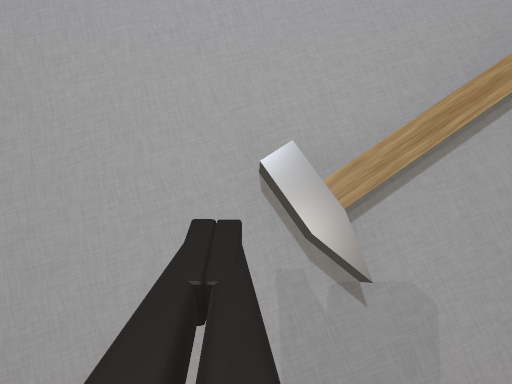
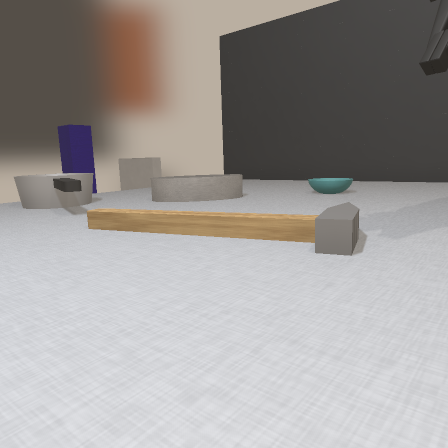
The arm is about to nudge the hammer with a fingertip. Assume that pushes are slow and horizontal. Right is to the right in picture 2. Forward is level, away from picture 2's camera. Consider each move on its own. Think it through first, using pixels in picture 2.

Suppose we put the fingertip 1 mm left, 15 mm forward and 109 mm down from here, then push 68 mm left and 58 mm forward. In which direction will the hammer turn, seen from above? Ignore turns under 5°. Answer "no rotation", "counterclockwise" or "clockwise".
Center of mass: (316, 226)
Path: (410, 218) to (308, 210)
Looking along the push, its line passes 32 mm right of the center of mass.
Pushing on the right turns it counterclockwise.
Answer: counterclockwise

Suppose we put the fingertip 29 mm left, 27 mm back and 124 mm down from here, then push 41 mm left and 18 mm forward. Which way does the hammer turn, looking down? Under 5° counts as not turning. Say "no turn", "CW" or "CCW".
Center of mass: (316, 226)
Path: (400, 250) to (333, 246)
Looking along the push, its line passes 37 mm left of the center of mass.
Pushing on the left turns it clockwise.
Answer: CW

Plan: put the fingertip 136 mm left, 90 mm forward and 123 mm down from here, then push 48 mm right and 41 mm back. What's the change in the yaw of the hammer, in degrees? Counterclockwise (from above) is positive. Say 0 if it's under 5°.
Center of mass: (316, 226)
Path: (238, 224) to (293, 230)
Looking along the push, its line passes 2 mm left of the center of mass.
The fingertip meets that side 74° from head-on, so it slides along it, and the force ends up right of the center of mass.
That turns it counterclockwise.
Answer: 15

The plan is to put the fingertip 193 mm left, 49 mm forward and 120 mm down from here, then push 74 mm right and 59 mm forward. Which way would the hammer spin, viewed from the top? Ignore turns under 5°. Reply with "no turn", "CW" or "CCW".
Center of mass: (316, 226)
Path: (174, 231) to (252, 217)
Looking along the push, its line passes 88 mm left of the center of mass.
Pushing on the left turns it clockwise.
Answer: CW

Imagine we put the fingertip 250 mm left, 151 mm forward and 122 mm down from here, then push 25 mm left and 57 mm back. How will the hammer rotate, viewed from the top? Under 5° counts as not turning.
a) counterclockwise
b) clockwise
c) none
Center of mass: (316, 226)
Path: (137, 217) to (99, 227)
Looking along the push, its line passes 210 mm right of the center of mass.
Pushing on the right turns it counterclockwise.
Answer: a

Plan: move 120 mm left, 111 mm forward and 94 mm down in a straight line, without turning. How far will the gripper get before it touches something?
Path of the gripper's tip: (432, 67) to (252, 192)
Height above the table: 129 mm to 35 mm
Nothing is in the way.
Answer: All the way

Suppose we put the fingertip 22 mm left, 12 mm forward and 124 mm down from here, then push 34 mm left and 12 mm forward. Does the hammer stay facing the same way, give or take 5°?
Center of mass: (316, 226)
Path: (386, 238) to (338, 236)
Looking along the push, its line passes 3 mm left of the center of mass.
That leaves almost no lever to turn it.
Answer: Yes.
